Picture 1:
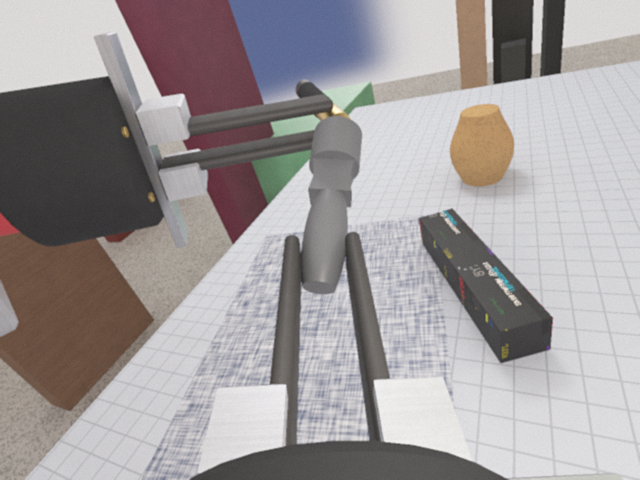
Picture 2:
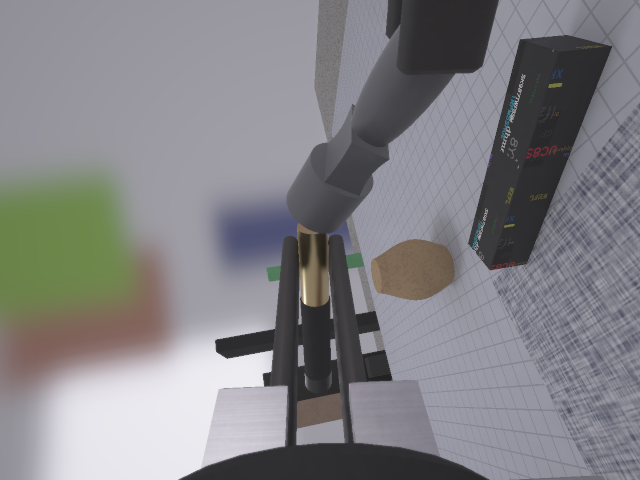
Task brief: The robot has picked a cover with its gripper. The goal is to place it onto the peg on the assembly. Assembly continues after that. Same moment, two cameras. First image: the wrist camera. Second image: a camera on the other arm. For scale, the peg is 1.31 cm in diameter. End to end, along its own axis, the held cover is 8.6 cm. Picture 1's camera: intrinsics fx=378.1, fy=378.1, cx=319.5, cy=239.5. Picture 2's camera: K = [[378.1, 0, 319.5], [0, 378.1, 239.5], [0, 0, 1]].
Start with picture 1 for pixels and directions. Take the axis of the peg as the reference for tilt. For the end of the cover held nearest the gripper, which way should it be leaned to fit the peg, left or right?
right
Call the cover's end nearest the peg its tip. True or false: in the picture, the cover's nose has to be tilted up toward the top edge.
False
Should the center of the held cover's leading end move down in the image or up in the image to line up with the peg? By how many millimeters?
1.9 mm up
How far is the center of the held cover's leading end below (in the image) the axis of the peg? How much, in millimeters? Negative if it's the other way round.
1.9
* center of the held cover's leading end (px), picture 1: (338, 134)
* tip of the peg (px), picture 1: (339, 124)
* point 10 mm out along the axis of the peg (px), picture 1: (345, 129)
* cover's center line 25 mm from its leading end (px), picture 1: (333, 171)
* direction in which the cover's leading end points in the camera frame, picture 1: [0.12, -0.86, 0.49]
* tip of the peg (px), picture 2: (312, 226)
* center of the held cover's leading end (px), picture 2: (315, 207)
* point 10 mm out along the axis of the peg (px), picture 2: (311, 204)
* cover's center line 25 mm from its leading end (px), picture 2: (346, 164)
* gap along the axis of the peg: 10.7 mm
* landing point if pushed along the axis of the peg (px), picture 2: (316, 230)
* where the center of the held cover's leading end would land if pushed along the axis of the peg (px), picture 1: (333, 128)
